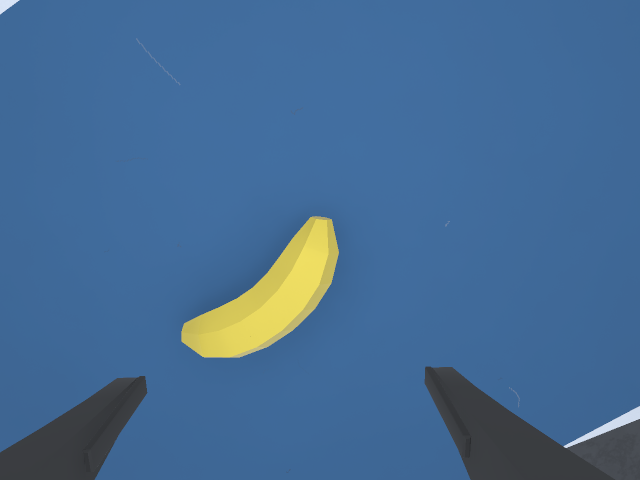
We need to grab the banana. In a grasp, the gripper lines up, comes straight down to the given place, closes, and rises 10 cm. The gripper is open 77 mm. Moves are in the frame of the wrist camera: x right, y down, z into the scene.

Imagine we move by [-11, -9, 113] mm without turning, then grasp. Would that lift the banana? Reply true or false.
true

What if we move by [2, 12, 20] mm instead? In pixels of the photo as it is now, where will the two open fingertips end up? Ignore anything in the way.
[179, 399] and [413, 391]

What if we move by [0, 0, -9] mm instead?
[131, 396] and [433, 386]

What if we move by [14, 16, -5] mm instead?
[192, 453] and [482, 442]

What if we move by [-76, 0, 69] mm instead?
[44, 328] and [216, 323]

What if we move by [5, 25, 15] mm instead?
[183, 445] and [428, 436]

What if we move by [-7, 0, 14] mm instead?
[142, 367] and [389, 359]
